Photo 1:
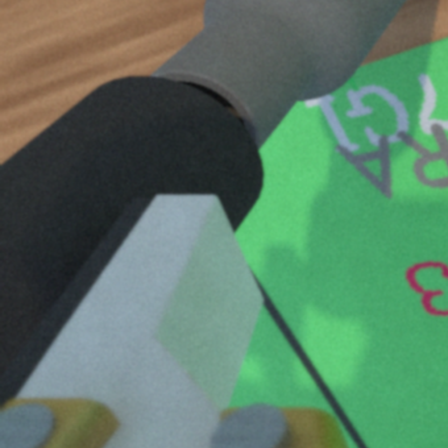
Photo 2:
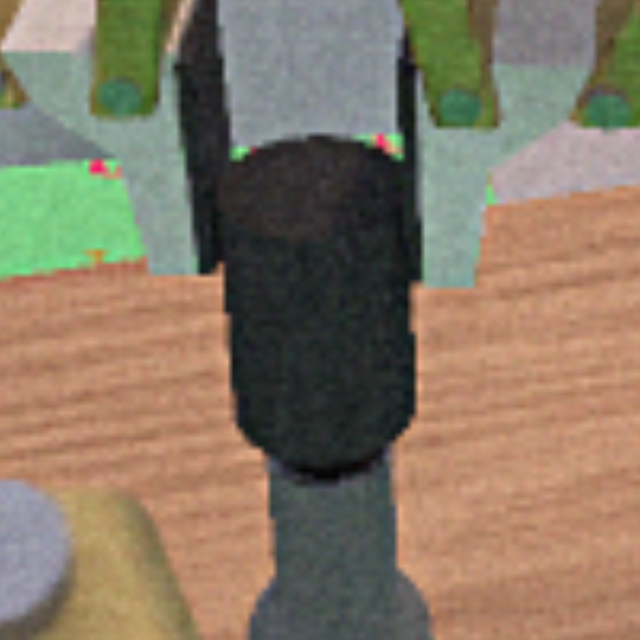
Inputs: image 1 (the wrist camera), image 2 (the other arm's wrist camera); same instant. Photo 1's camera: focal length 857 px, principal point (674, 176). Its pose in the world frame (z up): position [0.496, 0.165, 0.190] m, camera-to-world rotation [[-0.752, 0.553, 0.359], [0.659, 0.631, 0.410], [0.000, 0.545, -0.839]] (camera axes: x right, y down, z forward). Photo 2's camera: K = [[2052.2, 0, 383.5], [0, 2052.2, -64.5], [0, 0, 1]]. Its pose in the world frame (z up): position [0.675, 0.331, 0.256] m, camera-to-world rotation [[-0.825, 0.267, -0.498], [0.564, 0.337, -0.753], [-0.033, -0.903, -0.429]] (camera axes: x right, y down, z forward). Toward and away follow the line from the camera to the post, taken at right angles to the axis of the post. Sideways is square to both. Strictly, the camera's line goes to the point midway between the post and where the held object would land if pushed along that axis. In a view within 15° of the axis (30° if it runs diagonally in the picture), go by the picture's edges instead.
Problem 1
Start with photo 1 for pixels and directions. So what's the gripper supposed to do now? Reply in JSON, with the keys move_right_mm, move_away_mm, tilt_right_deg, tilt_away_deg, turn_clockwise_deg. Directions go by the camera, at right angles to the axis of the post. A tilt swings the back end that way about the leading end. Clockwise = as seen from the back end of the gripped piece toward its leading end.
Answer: {"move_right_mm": -0.4, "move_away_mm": -0.5, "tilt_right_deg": 0, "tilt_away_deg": 0, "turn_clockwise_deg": 0}
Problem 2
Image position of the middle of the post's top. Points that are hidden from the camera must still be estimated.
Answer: (195, 125)
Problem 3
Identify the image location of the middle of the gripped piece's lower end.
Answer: (172, 155)
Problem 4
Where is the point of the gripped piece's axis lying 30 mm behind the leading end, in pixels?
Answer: (7, 331)
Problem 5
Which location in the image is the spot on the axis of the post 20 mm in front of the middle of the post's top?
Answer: (105, 220)
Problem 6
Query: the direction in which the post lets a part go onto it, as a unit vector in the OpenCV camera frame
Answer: [0.00, -0.54, 0.84]
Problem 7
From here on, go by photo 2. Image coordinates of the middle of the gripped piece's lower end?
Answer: (325, 407)
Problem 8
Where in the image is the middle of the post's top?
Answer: (329, 444)
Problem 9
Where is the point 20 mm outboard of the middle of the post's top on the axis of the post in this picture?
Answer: (321, 305)
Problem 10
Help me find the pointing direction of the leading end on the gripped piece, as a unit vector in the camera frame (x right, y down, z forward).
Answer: [0.03, 0.90, 0.43]
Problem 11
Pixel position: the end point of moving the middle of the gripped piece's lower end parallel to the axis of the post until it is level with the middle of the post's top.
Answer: (327, 448)
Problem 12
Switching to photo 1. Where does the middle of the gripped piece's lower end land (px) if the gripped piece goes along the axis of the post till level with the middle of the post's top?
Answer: (196, 130)
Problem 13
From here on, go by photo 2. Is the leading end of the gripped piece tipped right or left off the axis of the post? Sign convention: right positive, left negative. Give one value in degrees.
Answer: 0.0
